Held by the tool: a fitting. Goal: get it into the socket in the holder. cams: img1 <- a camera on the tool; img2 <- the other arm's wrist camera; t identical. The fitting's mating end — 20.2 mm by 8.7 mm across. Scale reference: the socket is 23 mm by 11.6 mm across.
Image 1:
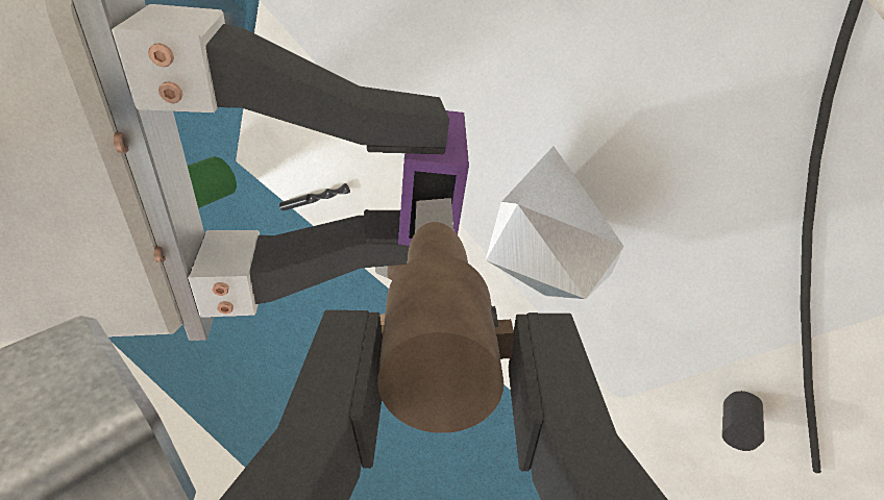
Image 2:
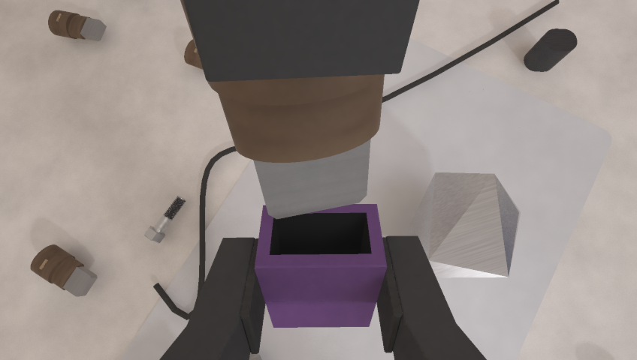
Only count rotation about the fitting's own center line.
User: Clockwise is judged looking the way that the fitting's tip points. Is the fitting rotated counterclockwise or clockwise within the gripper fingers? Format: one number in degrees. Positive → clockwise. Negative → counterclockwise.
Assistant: -5
